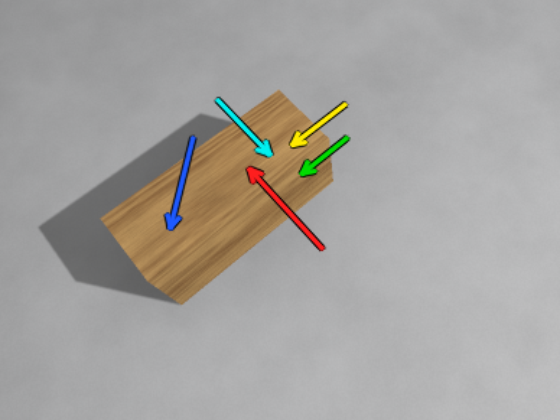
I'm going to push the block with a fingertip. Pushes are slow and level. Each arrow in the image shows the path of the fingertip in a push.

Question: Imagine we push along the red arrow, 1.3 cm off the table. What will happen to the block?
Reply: It slides, and turns counterclockwise by about 40° (seen from above).
